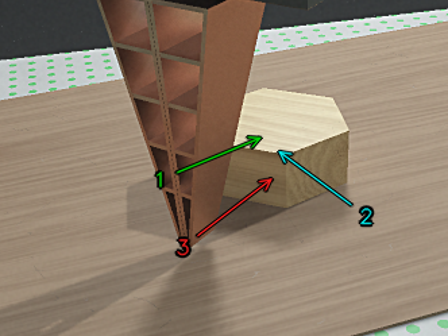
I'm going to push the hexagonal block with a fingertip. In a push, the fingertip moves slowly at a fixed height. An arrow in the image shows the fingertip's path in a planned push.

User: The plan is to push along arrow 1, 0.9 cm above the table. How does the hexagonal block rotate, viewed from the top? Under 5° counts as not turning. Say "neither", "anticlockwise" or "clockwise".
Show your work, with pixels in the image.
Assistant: The push goes from [177, 172] to [260, 138].
In the image, it goes mostly right.
The center of mass is at [274, 144]. Projected to the push's height, it's at [274, 154].
The push's line passes above the center of mass.
Pushing right, above the center of mass, turns it clockwise.
Answer: clockwise
